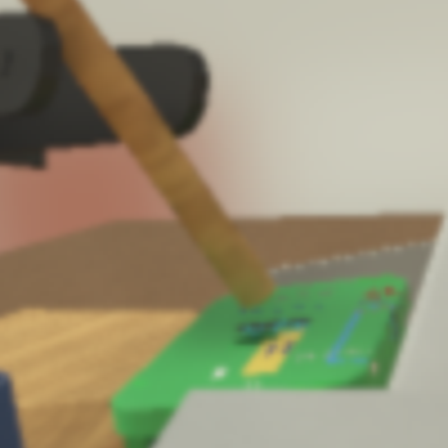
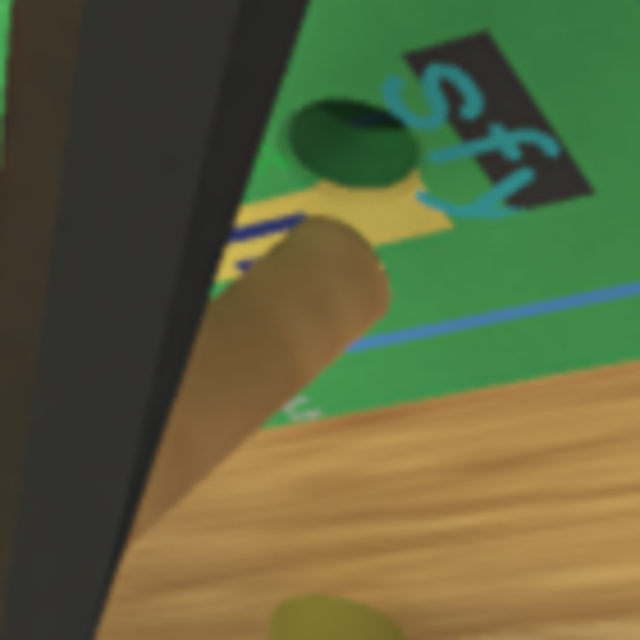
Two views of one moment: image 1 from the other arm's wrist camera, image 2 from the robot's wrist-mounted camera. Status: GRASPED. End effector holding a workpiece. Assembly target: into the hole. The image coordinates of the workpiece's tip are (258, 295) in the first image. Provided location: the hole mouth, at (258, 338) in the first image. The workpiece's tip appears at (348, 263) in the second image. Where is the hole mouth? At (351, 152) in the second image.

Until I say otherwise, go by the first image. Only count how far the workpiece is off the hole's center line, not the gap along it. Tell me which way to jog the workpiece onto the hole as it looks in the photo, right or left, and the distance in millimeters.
Left, 1.1 millimeters

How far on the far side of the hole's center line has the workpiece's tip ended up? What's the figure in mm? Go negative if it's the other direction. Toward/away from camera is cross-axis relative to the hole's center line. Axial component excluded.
0.8

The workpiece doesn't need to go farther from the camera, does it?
No, it doesn't.

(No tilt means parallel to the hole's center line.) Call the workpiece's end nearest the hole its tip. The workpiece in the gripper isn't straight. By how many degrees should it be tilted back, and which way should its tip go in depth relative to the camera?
19°, tip toward the camera

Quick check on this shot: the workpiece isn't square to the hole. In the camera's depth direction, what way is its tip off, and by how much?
Away from the camera, 19°
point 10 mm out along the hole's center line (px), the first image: (248, 277)
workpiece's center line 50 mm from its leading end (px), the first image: (75, 36)
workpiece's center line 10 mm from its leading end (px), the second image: (216, 381)
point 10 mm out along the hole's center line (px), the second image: (308, 308)
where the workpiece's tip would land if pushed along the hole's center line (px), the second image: (376, 159)
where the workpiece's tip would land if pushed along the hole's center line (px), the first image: (265, 336)
